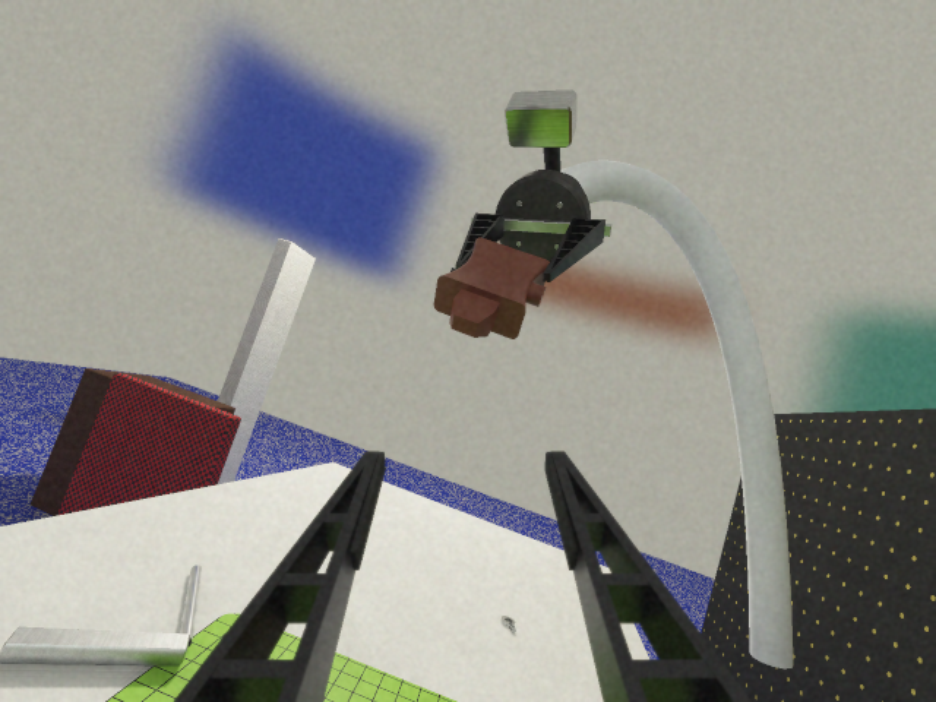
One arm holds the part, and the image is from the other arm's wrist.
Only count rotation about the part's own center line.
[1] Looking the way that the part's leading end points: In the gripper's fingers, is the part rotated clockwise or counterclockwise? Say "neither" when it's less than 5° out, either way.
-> Counterclockwise
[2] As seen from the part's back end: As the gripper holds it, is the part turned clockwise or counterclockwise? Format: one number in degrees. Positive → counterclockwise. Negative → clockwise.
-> +14.6
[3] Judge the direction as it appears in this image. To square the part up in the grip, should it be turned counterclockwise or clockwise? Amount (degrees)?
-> 14.6° counterclockwise
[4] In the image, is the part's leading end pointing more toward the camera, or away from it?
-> Toward
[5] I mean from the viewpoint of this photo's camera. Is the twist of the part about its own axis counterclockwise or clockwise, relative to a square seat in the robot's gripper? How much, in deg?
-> 14.6° clockwise
